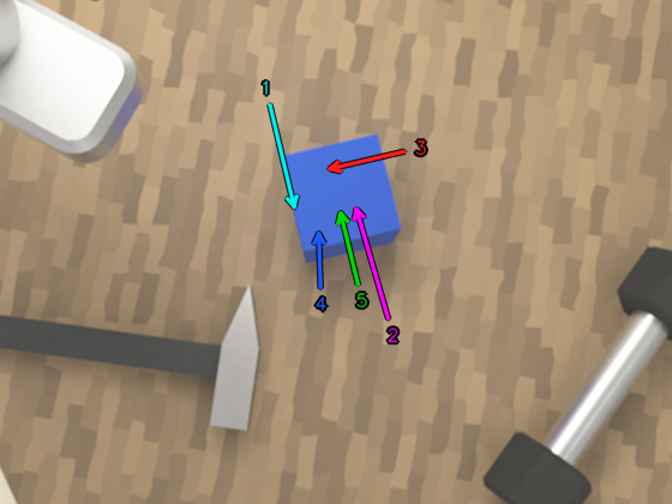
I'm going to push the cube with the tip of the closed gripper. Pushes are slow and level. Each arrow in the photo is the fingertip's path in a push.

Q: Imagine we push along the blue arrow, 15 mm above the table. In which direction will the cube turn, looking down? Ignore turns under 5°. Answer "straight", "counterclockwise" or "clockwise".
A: clockwise

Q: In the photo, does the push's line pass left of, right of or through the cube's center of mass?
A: Left of it

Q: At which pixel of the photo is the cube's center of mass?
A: (339, 201)

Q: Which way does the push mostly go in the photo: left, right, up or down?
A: up

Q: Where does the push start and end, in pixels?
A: From (320, 287) to (318, 233)
